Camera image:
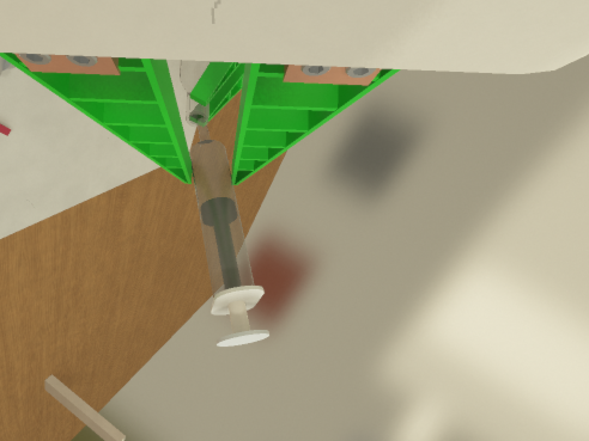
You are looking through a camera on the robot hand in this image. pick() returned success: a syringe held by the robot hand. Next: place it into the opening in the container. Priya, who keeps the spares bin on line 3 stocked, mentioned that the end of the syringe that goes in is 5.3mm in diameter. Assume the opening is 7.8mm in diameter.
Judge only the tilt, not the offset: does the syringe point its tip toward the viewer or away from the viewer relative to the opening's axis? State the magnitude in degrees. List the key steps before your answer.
Tip at (201, 121)
50 mm back along its center line: (218, 209)
If it were straight, that would be at (198, 211)
The difference has a component of 1.1 px toward the viewer
At about 1.09 px/mm, that's 1.1 / 1.09 = 1.0 mm
Its tail end leans asin(1.0 / 50) = 1° that way, so its tip points away from the viewer
So: Away, 1°

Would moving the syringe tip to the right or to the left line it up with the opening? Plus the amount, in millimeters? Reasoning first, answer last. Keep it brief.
Tip at (201, 121), opening at (197, 119)
Gap along the axis ≈ 2.2 mm
Pushed straight in, it lands at (201, 117)
Its miss has a component of 4.6 px to the right
Scale that way ≈ 2.03 px/mm
Offset = 4.6 / 2.03 = 2.3 mm
So: Left, 2.3 mm

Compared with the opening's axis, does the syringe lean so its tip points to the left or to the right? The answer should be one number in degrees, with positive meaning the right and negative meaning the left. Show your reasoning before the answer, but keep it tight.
Tip at (201, 121)
50 mm back along its center line: (218, 209)
If it were straight, that would be at (198, 211)
The difference has a component of 19.5 px to the right
At about 2.26 px/mm, that's 19.5 / 2.26 = 8.6 mm
Its tail end leans asin(8.6 / 50) = 10° that way, so its tip points to the left
So: -10
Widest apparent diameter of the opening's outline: 16 px
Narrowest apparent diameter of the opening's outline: 11 px
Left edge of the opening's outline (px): (189, 119)
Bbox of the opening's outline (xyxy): [189, 114, 204, 125]
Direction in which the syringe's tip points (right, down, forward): [-0.17, -0.92, 0.35]
